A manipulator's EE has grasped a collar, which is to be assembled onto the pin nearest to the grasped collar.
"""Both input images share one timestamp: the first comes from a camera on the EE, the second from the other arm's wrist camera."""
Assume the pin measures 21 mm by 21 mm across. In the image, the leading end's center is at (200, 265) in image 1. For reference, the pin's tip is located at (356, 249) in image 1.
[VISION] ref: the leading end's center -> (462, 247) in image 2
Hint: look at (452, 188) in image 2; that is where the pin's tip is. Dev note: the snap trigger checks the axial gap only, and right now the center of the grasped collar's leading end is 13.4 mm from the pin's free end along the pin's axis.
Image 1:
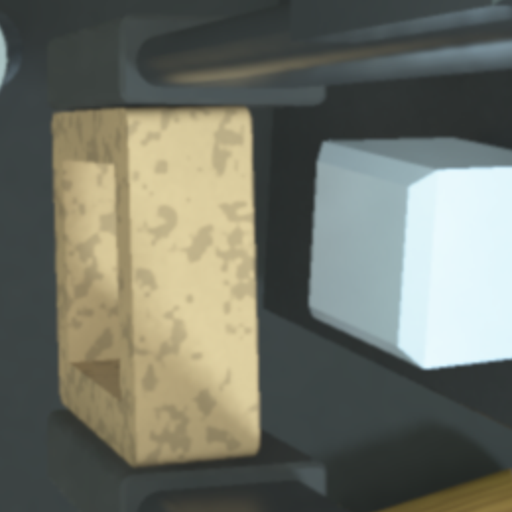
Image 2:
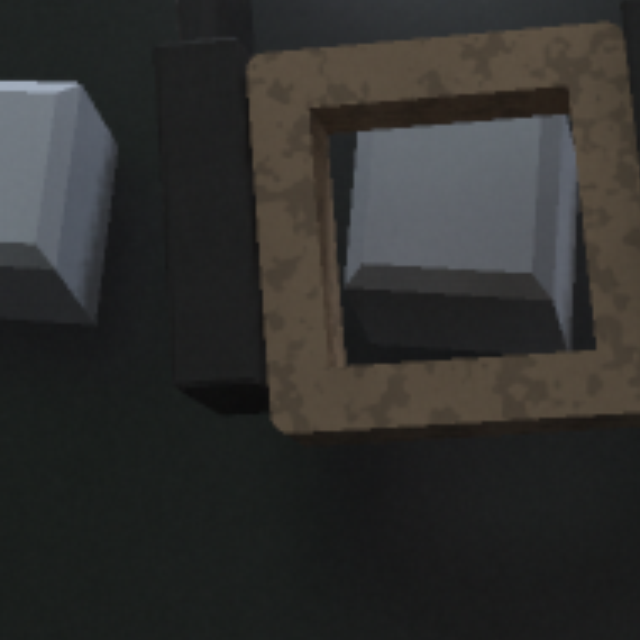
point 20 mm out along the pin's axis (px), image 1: (195, 261)
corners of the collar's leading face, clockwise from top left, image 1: (152, 110), (251, 104), (261, 458), (160, 392)
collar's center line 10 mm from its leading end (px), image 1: (115, 270)
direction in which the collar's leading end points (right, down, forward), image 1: [0.96, -0.03, 0.27]
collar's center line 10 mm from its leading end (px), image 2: (452, 230)
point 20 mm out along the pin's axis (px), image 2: (427, 115)
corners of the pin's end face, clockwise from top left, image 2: (375, 106), (541, 113), (532, 273), (362, 263)
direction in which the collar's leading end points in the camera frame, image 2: [0.26, 0.33, 0.91]
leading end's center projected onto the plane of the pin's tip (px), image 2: (478, 292)
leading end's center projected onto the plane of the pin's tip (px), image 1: (300, 257)
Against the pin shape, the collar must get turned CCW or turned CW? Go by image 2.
CW
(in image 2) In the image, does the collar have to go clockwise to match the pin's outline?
Yes.
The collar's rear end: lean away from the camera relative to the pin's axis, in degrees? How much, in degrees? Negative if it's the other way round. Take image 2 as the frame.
-10
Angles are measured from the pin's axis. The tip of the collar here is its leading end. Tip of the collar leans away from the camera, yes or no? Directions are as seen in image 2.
Yes
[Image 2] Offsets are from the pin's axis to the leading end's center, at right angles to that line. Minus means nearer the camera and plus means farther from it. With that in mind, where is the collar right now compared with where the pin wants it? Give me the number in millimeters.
-11.2 mm
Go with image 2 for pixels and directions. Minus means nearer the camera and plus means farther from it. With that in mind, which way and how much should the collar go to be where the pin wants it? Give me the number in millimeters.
+11.2 mm
